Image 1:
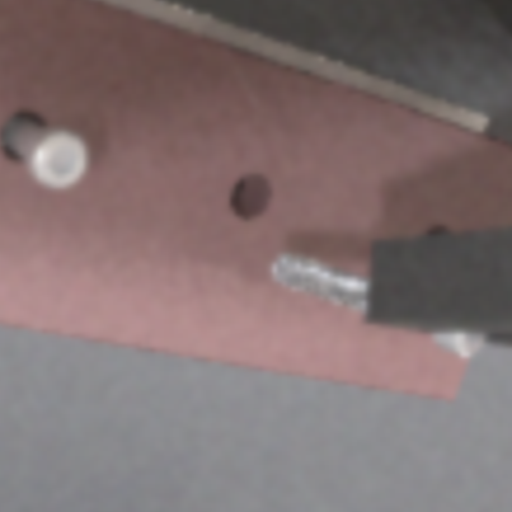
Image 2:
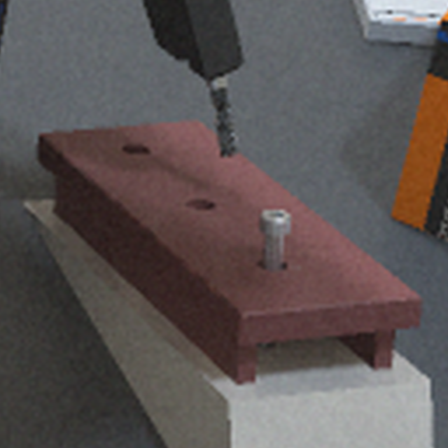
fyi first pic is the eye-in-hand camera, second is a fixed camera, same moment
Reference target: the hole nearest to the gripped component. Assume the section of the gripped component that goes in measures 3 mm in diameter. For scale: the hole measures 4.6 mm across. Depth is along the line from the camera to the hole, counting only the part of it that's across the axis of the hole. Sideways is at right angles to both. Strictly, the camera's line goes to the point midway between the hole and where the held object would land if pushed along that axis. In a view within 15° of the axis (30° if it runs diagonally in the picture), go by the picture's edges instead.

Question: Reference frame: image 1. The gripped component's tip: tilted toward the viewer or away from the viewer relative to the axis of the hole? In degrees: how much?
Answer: 14 deg toward
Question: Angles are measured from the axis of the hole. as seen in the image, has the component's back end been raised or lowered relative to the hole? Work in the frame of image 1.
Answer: it's been raised.
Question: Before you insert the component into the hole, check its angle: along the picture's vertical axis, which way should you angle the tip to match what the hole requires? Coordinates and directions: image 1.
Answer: Up
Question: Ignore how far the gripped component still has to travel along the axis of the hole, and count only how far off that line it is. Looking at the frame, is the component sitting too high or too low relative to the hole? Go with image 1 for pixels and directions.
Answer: Too low
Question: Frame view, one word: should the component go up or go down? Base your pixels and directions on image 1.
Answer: up
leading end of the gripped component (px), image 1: (283, 267)
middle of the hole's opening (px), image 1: (251, 196)
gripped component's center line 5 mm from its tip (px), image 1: (325, 281)
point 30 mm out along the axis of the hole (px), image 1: (446, 302)
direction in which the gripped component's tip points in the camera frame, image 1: [-0.86, -0.27, 0.43]
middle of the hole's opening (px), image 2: (200, 204)
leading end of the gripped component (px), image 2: (228, 155)
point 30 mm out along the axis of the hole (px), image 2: (213, 25)
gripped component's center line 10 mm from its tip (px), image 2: (219, 93)
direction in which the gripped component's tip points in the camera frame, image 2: [0.16, 0.99, 0.04]
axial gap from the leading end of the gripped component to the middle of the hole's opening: 7.8 mm
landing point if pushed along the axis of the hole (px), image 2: (225, 201)
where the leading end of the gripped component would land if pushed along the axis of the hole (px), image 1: (240, 242)
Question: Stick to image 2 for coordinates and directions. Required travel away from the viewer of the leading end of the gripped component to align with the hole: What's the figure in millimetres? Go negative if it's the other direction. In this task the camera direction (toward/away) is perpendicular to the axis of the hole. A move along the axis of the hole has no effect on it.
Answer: -2.5
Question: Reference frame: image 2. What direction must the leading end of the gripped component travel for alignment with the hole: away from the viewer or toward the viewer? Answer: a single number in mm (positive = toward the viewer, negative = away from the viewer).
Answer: 2.5
